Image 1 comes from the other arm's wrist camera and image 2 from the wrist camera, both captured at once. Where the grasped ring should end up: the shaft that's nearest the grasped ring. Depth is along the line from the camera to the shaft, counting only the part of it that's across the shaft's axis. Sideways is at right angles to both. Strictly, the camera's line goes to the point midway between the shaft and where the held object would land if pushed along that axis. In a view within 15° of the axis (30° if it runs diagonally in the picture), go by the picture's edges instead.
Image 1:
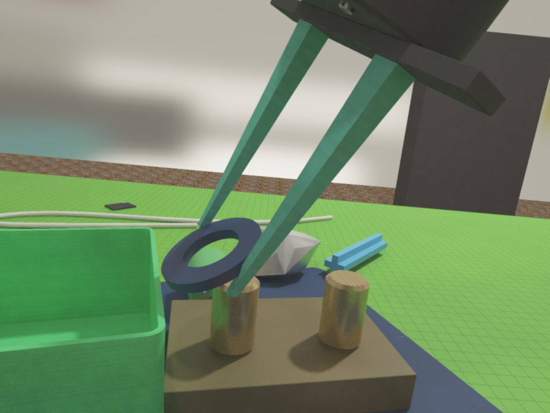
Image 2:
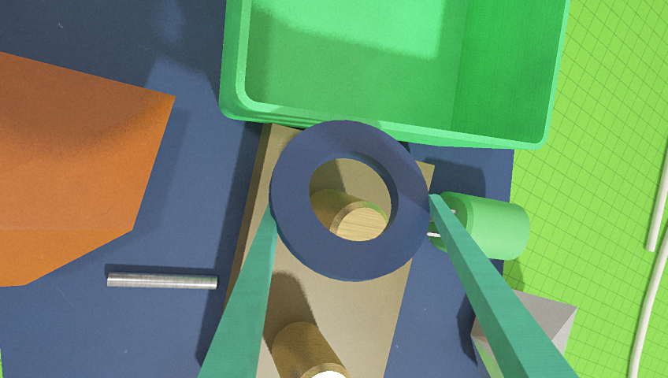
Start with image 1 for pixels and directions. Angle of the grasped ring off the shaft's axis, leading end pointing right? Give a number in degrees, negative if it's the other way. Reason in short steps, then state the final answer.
Leading end at (215, 256)
10 mm back along its center line: (206, 238)
If it were straight, that would be at (216, 235)
The difference has a component of 9.7 px left
At about 2.32 px/mm, that's 9.7 / 2.32 = 4.2 mm
Its rear end leans asin(4.2 / 10) = 25° that way, so its leading end points right
Answer: +25
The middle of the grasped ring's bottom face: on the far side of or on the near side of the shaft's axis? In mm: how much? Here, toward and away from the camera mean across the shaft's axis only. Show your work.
Image 1: leading end at (215, 256), shaft at (236, 278)
Image 2: leading end at (349, 200), shaft at (362, 235)
Let g be the gap along the axis, d the offset away from image 1's camera, and s the offset to the right in image 1
s ≈ -10.7 mm
In image 1 it looks 9.1 mm out along the axis: 0.9 g + 0.43 d + 0.01 s = 9.1
In image 2 it looks -8.3 mm out along the axis: 0.48 g + 0.86 d + 0.17 s = -8.3
Solving: g = 18.9 mm, d = -18.1 mm
Answer: 18.1 mm to the near side
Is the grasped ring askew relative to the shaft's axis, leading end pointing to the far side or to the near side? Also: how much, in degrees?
12° to the far side
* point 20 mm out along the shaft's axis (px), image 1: (239, 241)
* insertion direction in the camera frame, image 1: [-0.09, 0.96, 0.25]
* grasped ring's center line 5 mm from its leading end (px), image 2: (355, 194)
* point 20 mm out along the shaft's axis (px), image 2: (390, 250)
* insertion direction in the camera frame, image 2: [-0.35, -0.13, 0.93]
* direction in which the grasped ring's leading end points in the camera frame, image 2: [-0.28, 0.33, 0.90]
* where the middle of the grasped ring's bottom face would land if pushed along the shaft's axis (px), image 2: (327, 191)
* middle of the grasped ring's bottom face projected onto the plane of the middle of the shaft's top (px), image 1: (213, 294)
